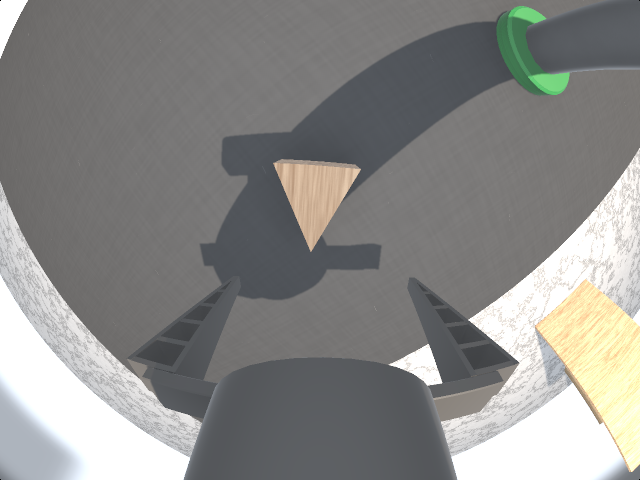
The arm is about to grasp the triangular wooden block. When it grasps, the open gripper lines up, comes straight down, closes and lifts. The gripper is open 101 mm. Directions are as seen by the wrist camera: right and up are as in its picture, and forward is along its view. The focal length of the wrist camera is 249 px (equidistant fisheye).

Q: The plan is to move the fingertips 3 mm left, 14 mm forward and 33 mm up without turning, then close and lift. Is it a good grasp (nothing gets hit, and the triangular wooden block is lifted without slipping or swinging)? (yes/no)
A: no
